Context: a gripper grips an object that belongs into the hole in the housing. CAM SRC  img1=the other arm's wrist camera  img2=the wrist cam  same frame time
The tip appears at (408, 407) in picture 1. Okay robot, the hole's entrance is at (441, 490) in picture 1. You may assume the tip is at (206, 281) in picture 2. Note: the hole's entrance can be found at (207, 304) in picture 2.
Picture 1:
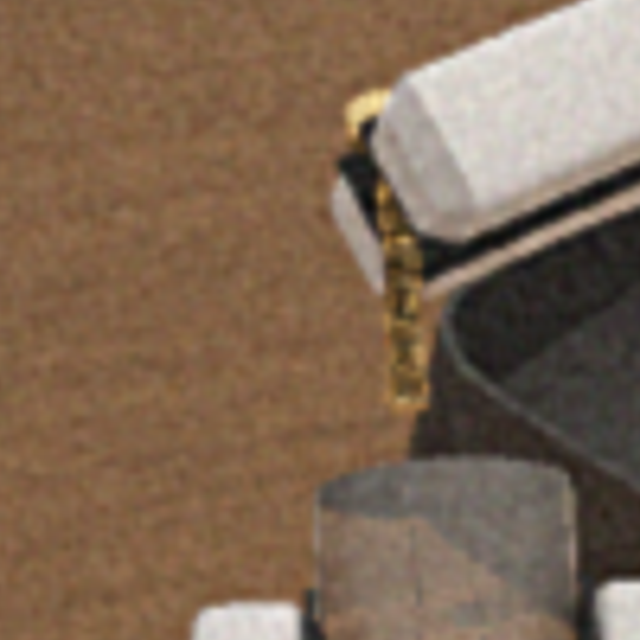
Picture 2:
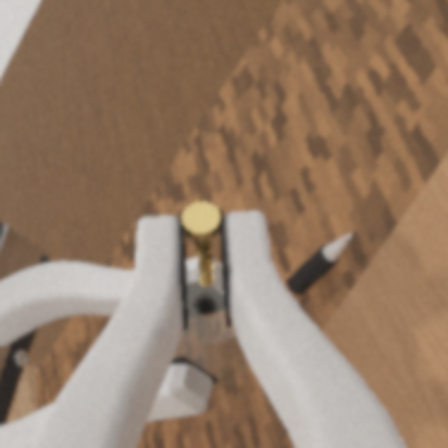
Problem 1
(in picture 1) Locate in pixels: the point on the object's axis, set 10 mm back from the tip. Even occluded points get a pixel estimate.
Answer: (401, 276)
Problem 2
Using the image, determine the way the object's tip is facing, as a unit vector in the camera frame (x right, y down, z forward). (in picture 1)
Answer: [0.07, 0.98, -0.17]
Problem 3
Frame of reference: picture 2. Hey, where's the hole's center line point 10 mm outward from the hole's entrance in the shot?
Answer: (206, 280)
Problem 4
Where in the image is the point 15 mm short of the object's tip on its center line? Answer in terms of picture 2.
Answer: (203, 241)
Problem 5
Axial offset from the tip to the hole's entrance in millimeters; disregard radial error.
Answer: 6.2 mm
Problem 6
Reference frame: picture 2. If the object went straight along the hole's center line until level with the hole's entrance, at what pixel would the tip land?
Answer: (207, 295)
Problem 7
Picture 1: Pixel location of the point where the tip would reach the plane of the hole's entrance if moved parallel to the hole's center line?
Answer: (413, 490)
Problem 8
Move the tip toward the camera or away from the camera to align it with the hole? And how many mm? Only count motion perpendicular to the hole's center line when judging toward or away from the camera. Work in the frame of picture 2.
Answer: 2.1 mm toward
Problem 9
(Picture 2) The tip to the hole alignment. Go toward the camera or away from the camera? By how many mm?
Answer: 2.1 mm toward
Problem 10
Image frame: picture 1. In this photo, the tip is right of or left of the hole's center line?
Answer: left
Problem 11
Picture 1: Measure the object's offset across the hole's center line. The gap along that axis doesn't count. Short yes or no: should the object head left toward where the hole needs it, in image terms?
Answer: No
